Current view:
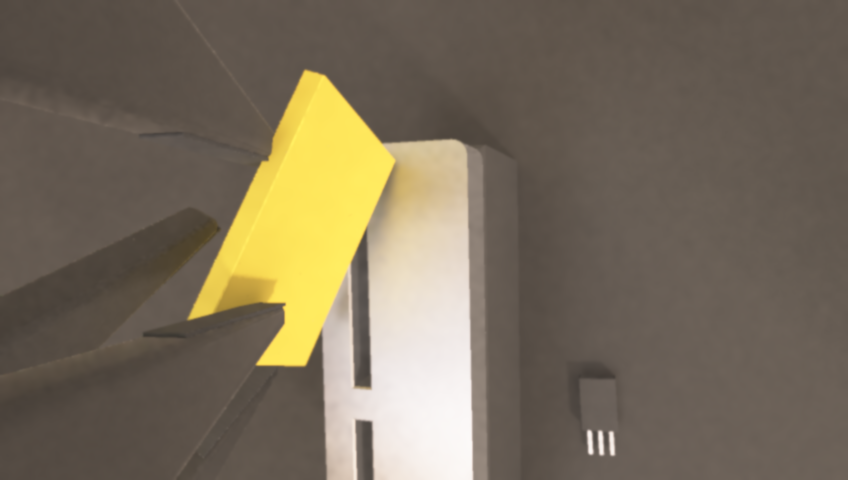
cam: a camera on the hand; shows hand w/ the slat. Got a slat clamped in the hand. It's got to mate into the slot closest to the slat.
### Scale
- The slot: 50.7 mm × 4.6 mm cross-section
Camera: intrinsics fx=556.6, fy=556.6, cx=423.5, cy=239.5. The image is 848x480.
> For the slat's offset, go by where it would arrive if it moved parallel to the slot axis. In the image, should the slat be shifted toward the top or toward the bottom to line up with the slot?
Toward the bottom

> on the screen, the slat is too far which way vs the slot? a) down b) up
b

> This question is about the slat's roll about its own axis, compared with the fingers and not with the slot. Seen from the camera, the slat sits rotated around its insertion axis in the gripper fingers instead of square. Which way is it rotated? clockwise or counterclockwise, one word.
clockwise

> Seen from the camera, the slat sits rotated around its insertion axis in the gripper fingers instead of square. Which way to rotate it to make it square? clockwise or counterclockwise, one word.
counterclockwise

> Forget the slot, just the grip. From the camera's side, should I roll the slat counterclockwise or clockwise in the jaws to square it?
counterclockwise

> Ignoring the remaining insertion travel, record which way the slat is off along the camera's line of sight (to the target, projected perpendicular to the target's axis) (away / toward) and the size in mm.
Toward, 1.8 mm

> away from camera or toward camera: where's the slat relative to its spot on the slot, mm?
toward camera, 1.8 mm

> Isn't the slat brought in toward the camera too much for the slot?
Yes

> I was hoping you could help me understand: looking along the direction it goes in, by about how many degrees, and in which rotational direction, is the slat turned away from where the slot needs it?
20° clockwise

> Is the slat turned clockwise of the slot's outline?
Yes.

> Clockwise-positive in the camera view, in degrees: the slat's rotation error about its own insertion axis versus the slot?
20°

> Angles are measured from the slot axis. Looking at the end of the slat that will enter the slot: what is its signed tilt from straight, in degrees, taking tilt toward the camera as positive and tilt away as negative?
-7°

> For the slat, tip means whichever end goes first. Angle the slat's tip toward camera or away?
toward

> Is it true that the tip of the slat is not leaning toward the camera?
Yes

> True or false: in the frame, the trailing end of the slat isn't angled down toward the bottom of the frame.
True
